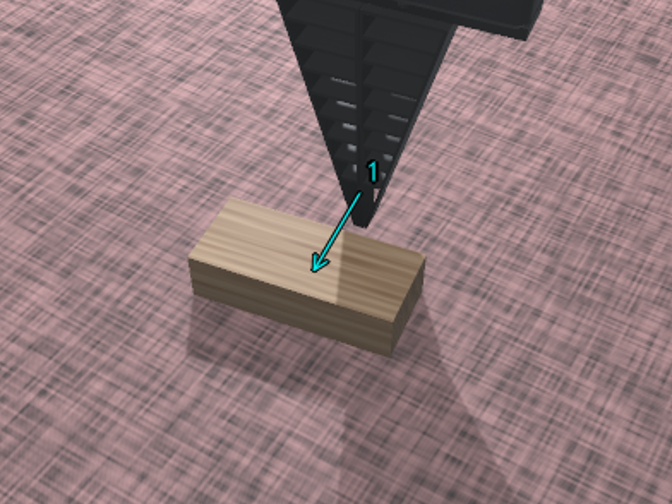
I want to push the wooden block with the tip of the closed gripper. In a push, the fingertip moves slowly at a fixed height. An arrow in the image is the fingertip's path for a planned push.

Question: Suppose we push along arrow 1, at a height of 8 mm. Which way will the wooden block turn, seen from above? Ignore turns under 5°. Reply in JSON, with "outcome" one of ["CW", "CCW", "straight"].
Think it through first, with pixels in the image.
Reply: The push goes from (359, 193) to (314, 269).
In the image, it goes mostly down.
The center of mass is at (307, 274). Projected to the push's height, it's at (308, 281).
The push's line passes through the center of mass.
Pushing down, through the center of mass, slides it with almost no turn.
Answer: {"outcome": "straight"}
